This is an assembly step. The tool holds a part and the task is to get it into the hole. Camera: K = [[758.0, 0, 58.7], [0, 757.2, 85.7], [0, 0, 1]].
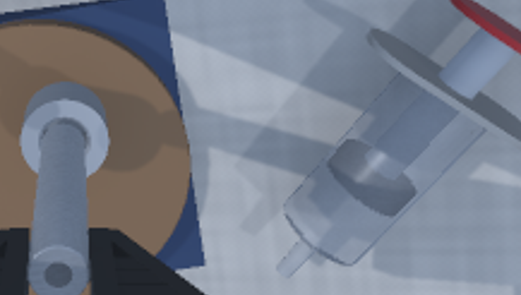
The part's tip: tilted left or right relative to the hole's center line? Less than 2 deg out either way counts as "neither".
neither
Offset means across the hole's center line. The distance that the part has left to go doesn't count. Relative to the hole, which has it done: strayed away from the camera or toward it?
toward
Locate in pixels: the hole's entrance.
(64, 141)
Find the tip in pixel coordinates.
(63, 144)
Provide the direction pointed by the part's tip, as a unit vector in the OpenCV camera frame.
[0.02, -0.28, 0.96]
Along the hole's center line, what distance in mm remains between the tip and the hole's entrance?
12.0 mm
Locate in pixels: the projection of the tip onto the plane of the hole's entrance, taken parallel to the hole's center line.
(63, 125)
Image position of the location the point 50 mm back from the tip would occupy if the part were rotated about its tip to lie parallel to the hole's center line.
(59, 268)
